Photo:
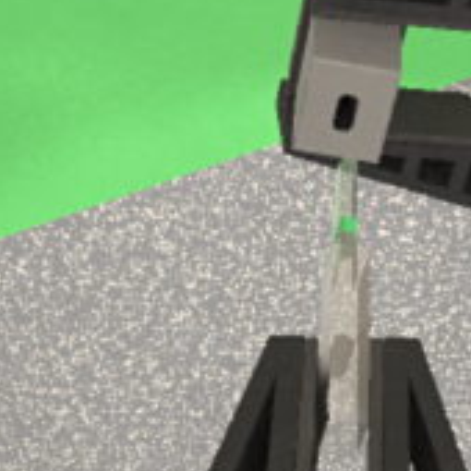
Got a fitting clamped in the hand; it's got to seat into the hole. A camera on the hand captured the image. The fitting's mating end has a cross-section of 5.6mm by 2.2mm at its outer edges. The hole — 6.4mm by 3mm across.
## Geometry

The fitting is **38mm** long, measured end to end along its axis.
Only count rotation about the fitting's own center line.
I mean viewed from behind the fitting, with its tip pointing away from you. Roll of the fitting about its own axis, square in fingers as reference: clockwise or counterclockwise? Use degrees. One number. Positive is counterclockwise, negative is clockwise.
-11
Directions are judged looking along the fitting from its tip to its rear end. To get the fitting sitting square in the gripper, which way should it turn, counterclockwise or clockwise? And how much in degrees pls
11 degrees clockwise
